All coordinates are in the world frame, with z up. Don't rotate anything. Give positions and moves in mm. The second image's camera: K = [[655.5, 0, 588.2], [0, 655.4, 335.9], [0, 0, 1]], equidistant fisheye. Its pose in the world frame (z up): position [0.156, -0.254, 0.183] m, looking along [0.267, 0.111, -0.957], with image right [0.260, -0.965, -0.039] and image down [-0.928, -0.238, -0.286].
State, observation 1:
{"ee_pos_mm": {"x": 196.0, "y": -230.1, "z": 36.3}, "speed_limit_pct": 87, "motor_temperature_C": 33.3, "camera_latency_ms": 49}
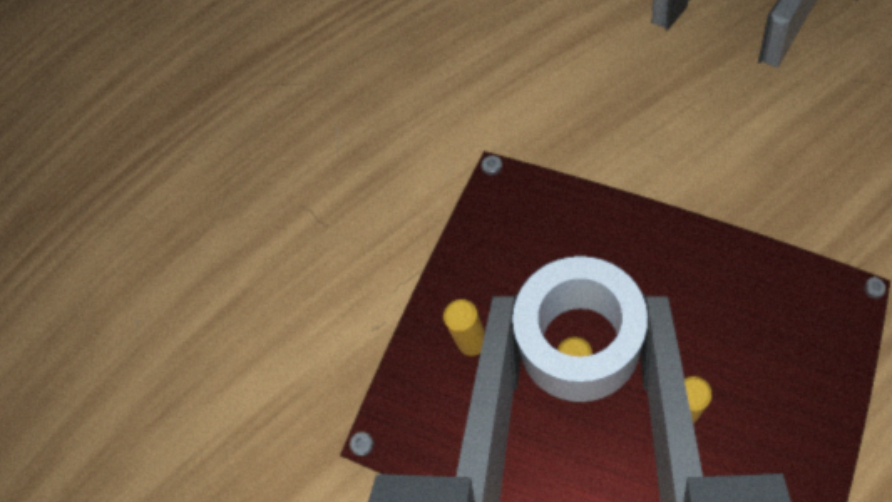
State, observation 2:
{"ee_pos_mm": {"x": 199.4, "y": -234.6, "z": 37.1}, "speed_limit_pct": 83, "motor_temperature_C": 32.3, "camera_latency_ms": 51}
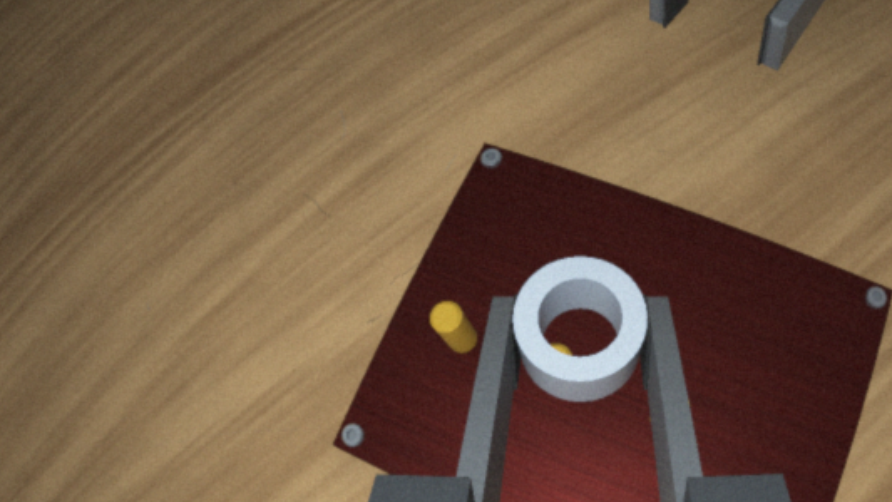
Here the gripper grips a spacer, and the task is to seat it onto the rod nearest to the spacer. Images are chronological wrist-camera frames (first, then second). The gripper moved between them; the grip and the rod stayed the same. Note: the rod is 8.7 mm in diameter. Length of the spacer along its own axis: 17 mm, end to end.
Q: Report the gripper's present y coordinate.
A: -234.6 mm
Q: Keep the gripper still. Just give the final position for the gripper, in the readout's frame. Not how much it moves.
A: {"x": 199.4, "y": -234.6, "z": 37.1}
